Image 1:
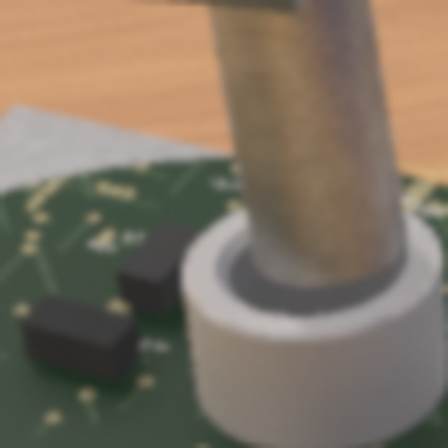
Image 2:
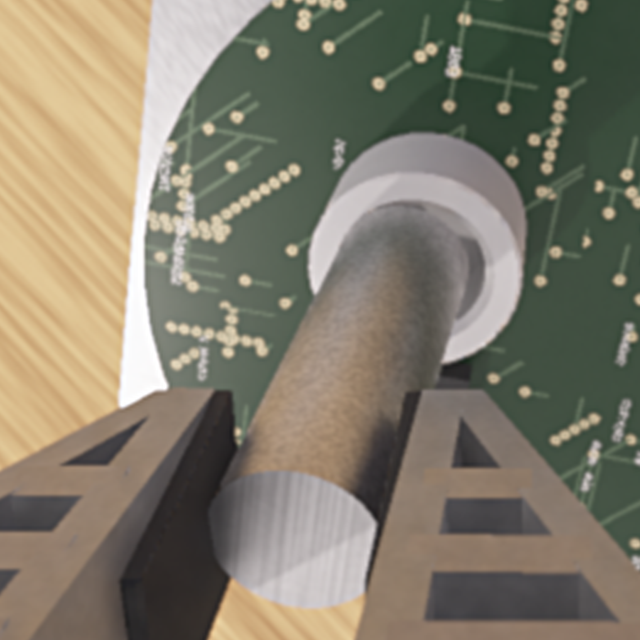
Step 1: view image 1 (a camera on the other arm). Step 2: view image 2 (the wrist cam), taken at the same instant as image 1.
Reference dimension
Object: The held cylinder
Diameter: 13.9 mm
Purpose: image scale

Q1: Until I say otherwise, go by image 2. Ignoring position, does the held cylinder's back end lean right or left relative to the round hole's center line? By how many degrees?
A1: Left, 3°

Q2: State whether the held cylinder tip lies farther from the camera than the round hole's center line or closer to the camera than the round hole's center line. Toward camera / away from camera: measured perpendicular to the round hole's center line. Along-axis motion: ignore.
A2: Closer

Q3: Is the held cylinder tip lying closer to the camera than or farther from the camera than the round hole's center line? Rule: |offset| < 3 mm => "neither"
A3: neither

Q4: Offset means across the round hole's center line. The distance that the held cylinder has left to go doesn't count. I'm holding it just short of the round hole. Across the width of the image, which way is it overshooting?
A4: To the left.

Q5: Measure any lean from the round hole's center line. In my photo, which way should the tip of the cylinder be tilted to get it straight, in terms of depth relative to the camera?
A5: Away from the camera

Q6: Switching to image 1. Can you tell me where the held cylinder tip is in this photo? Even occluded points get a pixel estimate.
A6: [331, 247]

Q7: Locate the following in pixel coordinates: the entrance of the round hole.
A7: [311, 261]

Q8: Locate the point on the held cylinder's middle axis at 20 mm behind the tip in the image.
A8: [295, 43]

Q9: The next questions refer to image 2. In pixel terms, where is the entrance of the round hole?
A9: [415, 273]

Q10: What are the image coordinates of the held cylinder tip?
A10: [404, 263]

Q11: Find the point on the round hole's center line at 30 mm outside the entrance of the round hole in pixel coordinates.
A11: [372, 429]

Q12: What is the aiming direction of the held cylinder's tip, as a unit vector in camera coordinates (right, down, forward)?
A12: [0.11, -0.45, 0.88]

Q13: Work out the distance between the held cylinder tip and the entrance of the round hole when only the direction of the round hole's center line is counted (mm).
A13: 1 mm

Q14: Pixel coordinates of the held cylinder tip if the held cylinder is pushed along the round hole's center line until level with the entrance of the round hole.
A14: [405, 259]

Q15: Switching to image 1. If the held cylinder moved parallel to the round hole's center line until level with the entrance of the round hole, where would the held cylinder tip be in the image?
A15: [332, 257]

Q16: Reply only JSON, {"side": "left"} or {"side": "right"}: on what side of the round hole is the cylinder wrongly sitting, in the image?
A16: {"side": "right"}

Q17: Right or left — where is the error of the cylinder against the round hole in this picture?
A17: Right
